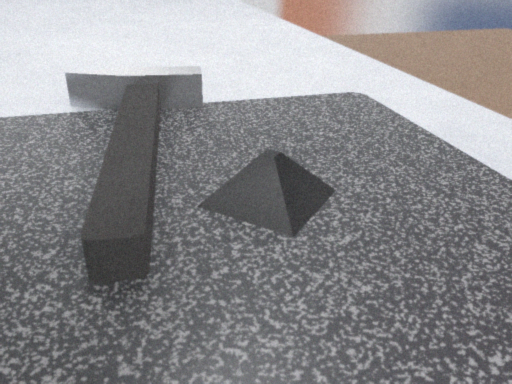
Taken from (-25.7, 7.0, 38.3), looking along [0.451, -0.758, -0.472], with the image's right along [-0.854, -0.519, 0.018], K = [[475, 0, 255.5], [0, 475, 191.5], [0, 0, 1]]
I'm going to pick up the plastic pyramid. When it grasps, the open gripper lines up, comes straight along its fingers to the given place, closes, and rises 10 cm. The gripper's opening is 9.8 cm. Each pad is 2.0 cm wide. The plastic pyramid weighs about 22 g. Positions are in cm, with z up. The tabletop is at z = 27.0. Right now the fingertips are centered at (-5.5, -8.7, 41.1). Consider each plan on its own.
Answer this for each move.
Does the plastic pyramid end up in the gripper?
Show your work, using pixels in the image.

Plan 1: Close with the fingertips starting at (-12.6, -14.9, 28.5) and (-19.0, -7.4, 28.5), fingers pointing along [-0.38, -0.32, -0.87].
Open fingertips: (256, 132) and (295, 222)
Their height above the table: 1.5 cm
Way in: clear.
The fingers overlap it by 1.1 cm from their tips.
They meet a corner or a slope.
That's too steep for friction to hold.
Answer: No

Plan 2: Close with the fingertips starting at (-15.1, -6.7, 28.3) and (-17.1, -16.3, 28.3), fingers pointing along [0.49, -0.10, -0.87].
Open fingertips: (206, 207) and (339, 144)
Their height above the table: 1.3 cm
Way in: clear.
The fingers overlap it by 1.0 cm from their tips.
They meet a corner or a slope.
That's too steep for friction to hold.
Answer: No
